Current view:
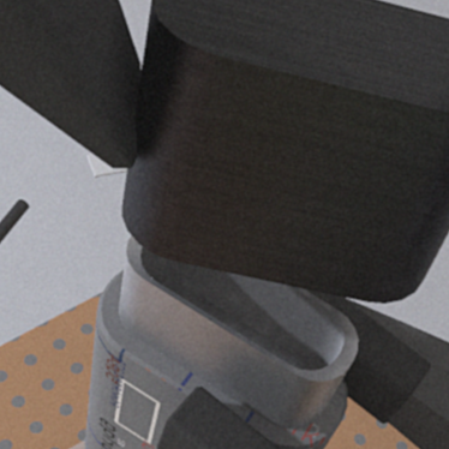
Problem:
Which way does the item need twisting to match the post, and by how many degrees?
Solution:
Clockwise, 24°
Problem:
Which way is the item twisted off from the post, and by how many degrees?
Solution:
Counterclockwise, 24°
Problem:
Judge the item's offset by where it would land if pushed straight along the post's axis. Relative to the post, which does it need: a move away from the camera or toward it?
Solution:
toward
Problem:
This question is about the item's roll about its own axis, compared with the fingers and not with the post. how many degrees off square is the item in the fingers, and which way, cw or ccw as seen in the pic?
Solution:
3° cw
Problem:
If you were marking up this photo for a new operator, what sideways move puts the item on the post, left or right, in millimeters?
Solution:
Left, 2 mm
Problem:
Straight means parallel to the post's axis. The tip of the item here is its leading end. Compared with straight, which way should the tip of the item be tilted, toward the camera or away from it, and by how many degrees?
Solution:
Away from the camera, 8°
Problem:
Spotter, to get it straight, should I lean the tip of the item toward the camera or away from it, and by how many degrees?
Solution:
Away from the camera, 8°
